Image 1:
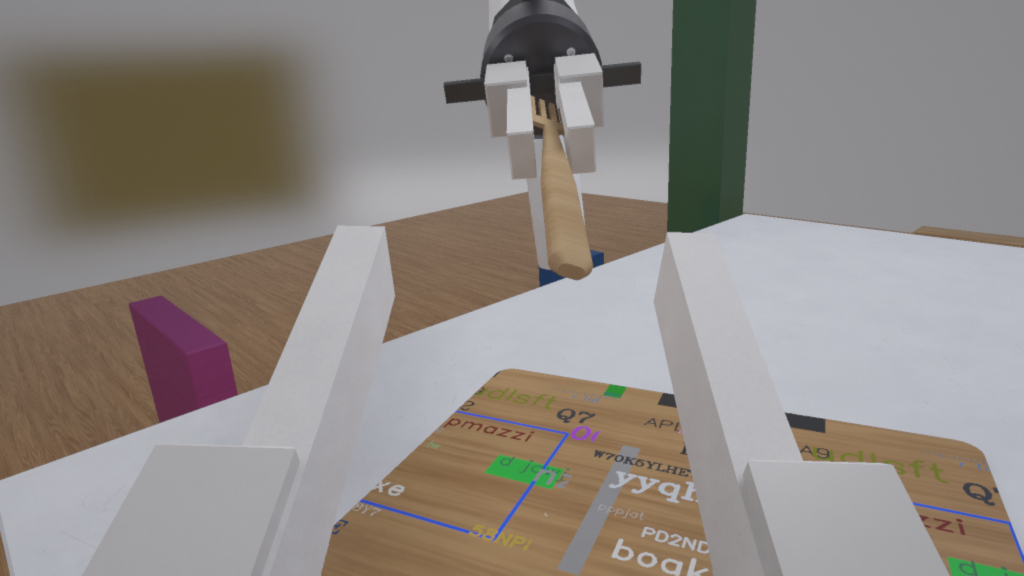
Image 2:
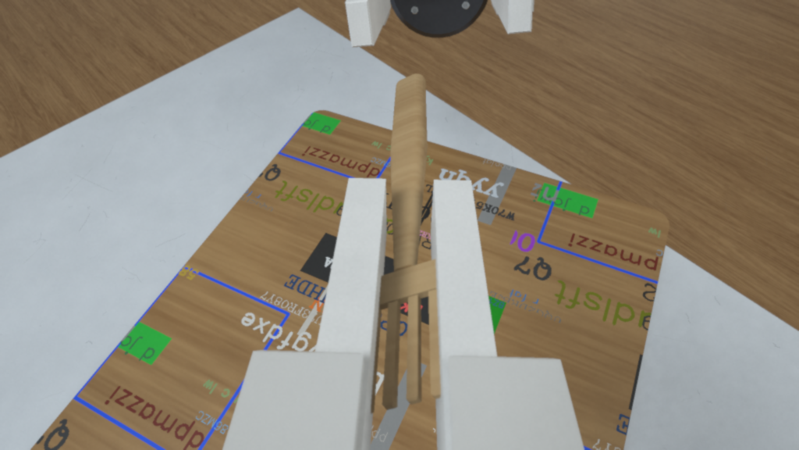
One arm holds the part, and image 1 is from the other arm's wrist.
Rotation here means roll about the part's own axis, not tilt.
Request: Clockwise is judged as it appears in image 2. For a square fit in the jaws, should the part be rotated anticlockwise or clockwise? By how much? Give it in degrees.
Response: 25° clockwise
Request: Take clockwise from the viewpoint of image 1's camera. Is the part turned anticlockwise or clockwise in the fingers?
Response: Clockwise
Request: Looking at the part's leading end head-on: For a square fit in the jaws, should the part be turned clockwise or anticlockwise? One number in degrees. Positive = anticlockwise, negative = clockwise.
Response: 25
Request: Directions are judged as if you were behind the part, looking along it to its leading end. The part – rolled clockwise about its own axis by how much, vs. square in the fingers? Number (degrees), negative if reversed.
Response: -25
